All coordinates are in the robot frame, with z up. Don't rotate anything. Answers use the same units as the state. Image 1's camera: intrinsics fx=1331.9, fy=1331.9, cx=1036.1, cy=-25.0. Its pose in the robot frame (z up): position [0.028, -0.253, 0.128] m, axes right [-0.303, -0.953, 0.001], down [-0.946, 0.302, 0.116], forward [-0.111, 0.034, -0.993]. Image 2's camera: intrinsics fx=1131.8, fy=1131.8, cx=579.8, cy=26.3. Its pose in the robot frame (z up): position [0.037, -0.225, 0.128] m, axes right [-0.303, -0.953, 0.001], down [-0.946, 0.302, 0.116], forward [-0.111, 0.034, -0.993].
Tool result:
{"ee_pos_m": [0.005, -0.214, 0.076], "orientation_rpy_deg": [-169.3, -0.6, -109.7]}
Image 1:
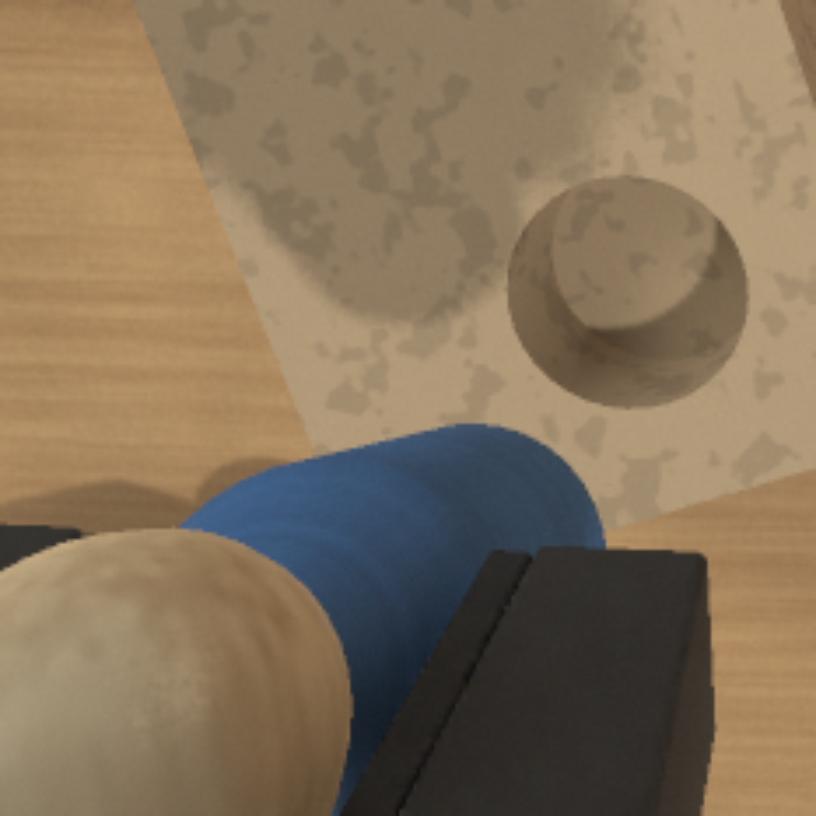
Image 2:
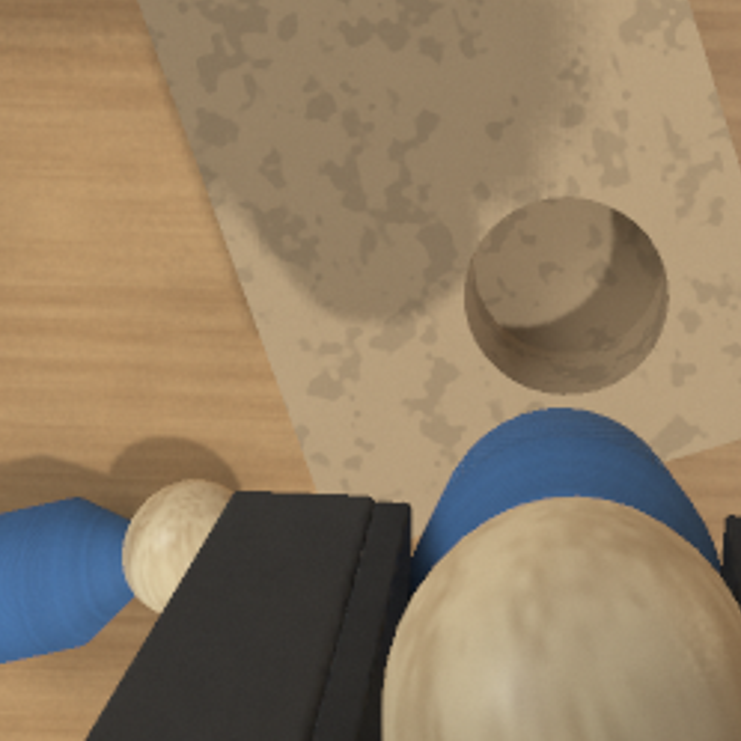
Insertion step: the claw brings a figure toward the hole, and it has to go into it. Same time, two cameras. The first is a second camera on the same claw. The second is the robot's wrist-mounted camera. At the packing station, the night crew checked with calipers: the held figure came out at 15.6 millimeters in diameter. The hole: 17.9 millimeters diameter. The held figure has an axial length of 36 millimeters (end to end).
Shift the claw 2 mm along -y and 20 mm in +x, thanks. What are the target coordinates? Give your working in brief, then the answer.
Now at [0.005, -0.214, 0.076]
Move by [0.020, -0.002, 0.000]
x: 0.005 + 0.020 = 0.025
y: -0.214 - 0.002 = -0.216
z: 0.076 + 0.000 = 0.076
=> [0.025, -0.216, 0.076]

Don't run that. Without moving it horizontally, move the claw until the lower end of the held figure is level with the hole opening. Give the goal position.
[0.005, -0.214, 0.047]
